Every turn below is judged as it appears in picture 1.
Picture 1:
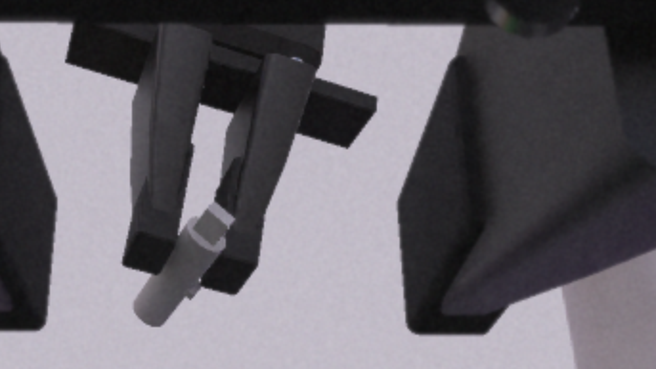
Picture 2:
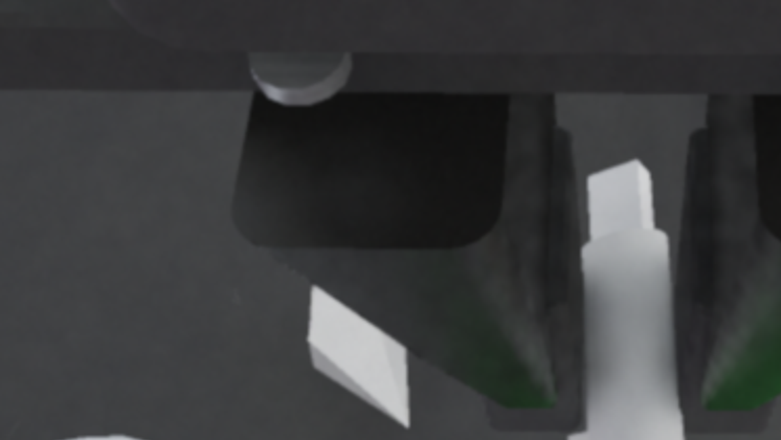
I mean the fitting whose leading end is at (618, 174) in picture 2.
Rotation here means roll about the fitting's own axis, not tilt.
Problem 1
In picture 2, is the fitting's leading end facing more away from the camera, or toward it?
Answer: away
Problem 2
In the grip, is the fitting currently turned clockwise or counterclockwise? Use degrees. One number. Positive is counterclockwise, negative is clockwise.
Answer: -27
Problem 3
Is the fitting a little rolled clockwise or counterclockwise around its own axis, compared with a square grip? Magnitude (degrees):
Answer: clockwise, 27°
